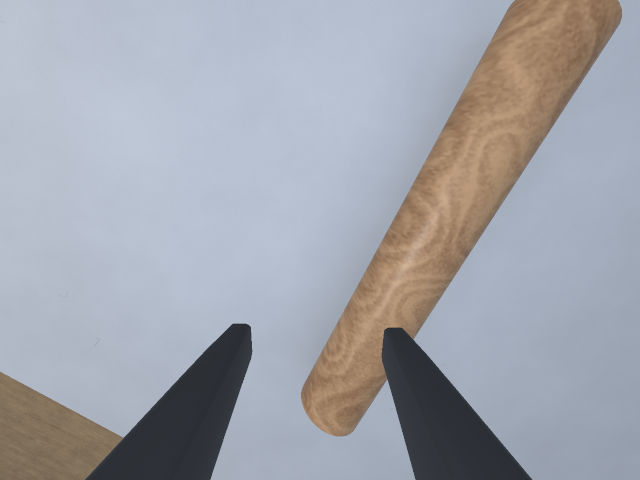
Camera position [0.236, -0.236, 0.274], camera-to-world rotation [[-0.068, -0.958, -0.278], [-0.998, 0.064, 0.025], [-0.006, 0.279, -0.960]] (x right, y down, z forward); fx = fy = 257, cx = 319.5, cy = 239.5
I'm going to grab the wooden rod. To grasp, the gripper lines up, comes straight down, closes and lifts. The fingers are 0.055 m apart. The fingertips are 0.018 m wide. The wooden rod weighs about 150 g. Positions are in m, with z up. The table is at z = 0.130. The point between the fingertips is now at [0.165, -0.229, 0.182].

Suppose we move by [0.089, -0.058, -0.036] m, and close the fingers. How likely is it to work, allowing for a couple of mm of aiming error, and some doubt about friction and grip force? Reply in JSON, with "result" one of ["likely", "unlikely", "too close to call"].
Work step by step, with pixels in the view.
Open fingertips: [371, 113] and [493, 117]
Their height above the table: 0.016 m
Way in: a finger hits the wooden rod at [549, 84].
Answer: {"result": "unlikely"}

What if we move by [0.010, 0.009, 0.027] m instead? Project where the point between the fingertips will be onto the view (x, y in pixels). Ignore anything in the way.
[286, 372]

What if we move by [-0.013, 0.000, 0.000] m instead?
[319, 366]
